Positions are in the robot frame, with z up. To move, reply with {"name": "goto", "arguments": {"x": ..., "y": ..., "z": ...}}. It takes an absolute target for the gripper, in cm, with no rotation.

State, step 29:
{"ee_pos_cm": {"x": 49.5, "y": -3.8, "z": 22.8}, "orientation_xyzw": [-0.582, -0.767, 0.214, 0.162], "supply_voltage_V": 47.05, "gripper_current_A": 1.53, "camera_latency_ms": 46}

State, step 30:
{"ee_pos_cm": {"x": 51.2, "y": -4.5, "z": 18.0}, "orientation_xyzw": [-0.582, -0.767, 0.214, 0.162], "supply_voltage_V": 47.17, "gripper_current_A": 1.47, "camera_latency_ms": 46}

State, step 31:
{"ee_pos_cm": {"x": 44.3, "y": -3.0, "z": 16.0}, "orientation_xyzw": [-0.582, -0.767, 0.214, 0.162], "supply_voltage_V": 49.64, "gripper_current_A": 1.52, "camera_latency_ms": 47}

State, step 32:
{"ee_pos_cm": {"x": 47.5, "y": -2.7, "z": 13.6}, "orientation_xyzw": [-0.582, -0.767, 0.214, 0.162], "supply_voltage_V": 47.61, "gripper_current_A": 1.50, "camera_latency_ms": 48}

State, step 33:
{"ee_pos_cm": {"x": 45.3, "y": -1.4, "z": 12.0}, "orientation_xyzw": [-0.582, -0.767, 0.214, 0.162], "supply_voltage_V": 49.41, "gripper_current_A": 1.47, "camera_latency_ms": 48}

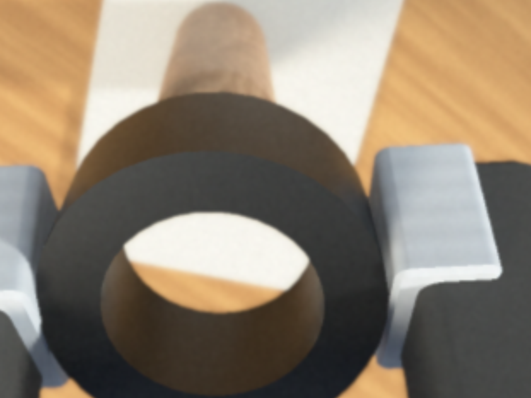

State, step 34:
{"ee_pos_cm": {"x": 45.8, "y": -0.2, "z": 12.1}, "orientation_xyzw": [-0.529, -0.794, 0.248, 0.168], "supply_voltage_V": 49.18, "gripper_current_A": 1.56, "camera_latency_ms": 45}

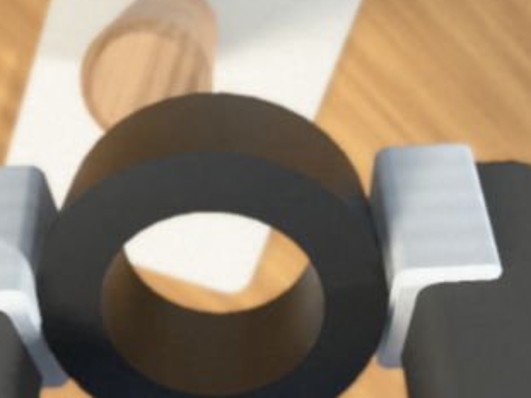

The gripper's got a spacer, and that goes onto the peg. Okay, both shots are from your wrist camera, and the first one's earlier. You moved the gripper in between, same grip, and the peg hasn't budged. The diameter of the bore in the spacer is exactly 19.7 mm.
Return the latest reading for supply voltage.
49.18 V
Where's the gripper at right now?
{"x": 45.8, "y": -0.2, "z": 12.1}
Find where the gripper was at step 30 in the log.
{"x": 51.2, "y": -4.5, "z": 18.0}
